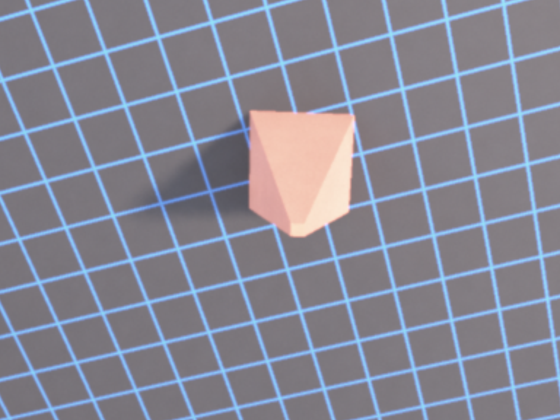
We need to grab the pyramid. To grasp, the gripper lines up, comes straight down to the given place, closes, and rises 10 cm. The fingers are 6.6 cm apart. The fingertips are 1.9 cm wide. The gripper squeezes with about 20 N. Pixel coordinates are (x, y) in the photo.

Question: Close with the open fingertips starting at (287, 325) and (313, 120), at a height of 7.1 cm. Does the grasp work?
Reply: No.
